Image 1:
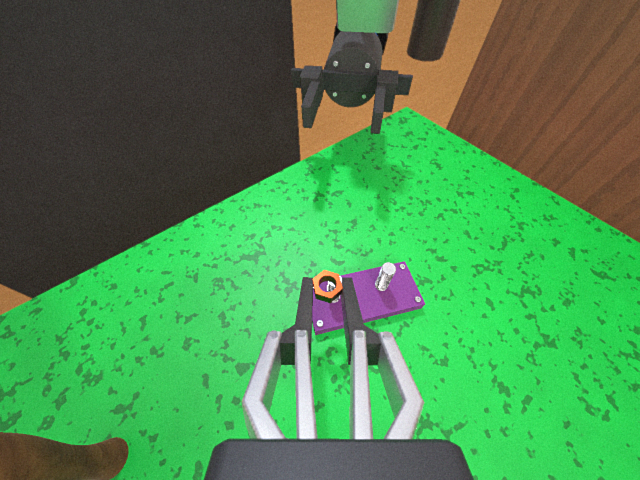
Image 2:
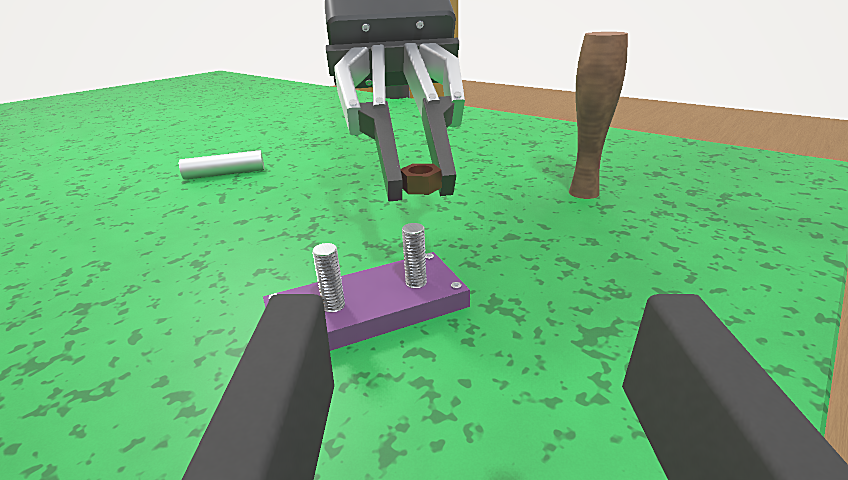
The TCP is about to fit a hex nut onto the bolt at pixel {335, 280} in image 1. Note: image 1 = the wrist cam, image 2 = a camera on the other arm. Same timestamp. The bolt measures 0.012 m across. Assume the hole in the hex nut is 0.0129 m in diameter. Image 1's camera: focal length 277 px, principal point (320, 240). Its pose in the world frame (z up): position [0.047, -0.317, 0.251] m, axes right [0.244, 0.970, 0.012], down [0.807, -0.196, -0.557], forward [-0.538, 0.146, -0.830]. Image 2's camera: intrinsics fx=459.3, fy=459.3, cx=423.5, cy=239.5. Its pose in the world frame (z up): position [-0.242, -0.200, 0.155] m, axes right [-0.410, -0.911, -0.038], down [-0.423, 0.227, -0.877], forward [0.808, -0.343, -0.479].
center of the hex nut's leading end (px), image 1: (327, 289)
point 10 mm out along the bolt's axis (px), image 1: (336, 274)
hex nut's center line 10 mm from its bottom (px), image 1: (327, 283)
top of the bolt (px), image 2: (413, 227)
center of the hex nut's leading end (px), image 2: (421, 187)
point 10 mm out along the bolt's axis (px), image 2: (412, 210)
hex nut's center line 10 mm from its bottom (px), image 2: (420, 169)
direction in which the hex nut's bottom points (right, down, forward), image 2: [0.04, 0.88, 0.48]
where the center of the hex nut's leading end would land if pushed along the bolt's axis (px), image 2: (422, 214)
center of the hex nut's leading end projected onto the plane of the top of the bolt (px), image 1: (326, 297)
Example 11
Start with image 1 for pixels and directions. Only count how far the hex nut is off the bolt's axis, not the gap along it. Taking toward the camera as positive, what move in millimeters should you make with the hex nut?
-15.7 mm
